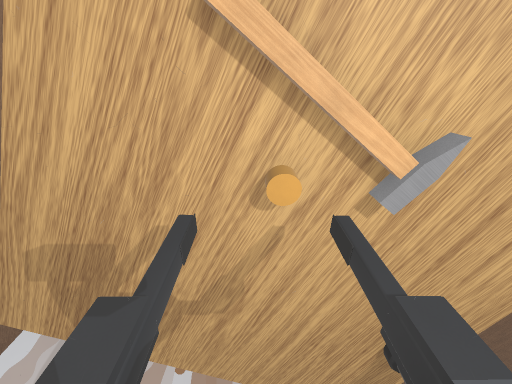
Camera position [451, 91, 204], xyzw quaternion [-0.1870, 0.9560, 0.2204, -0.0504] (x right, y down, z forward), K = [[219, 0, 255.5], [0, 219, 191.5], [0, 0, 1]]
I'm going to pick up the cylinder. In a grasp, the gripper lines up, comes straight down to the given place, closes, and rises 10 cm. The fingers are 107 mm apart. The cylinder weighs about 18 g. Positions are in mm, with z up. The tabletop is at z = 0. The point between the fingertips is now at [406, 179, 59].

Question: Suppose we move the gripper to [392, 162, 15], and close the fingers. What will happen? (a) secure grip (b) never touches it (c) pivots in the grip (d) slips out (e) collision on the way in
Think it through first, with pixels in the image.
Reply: Open fingertips: [225, 187] and [337, 188]
Their height above the table: 15 mm
Way in: clear.
The fingers overlap it by 9 mm from their tips.
Width at the pads: 32 mm
Once gripped, the pads press on it head-on.
Weight: about 18 g
Center of mass: [282, 185], 1 mm horizontally from the middle of where it's gripped
The pads can hold that.
Answer: a

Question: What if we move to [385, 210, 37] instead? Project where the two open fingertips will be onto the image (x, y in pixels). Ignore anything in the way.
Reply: [214, 242] and [326, 242]

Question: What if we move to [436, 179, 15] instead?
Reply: [176, 186] and [289, 187]

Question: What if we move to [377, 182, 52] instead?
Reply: [230, 231] and [355, 232]

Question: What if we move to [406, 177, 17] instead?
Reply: [206, 196] and [318, 197]

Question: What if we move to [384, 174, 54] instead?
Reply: [225, 222] and [355, 223]

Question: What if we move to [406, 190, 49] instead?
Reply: [195, 226] and [320, 226]
